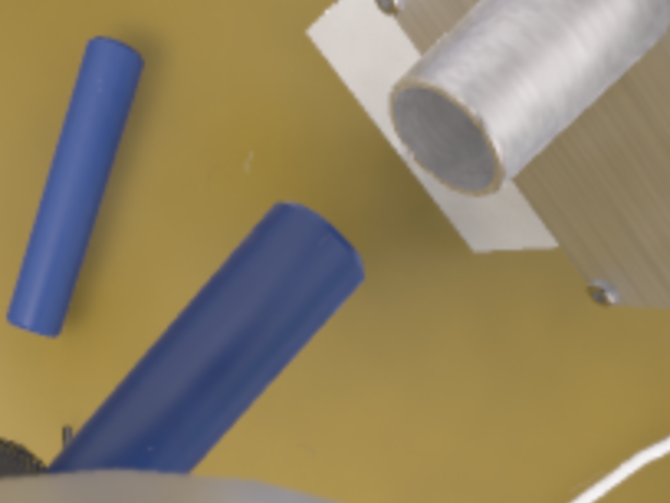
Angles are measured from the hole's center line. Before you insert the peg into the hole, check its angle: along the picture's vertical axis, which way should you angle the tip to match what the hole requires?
Down
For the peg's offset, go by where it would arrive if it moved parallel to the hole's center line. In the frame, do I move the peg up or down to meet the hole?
down
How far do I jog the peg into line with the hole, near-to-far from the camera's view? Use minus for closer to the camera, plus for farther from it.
+2 mm
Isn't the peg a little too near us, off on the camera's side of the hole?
Yes
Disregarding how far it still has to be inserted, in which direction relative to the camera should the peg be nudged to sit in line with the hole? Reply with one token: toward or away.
away
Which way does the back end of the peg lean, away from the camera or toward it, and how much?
Away from the camera, 2 degrees.
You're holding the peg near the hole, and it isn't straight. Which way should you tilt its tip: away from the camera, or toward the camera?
away
